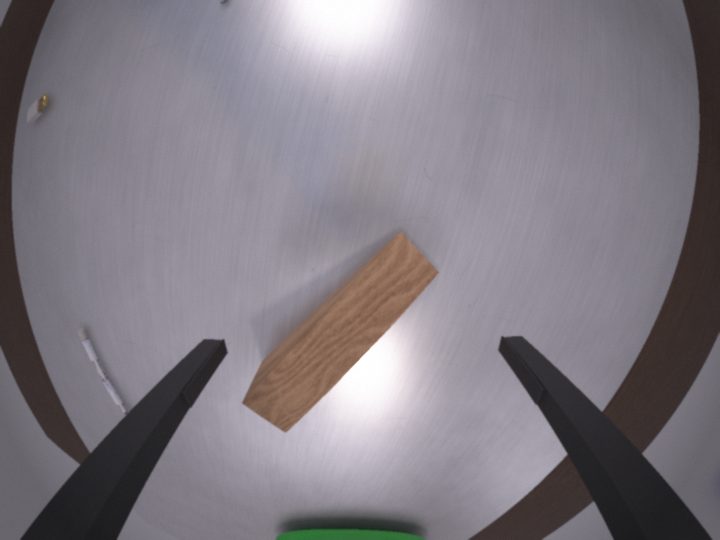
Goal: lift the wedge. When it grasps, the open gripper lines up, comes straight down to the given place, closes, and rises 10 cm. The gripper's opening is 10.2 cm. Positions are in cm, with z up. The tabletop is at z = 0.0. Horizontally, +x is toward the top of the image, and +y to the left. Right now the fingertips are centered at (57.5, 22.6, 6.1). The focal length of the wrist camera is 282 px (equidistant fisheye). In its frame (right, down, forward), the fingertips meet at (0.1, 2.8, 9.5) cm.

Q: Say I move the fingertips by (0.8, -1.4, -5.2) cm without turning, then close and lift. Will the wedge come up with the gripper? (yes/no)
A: no
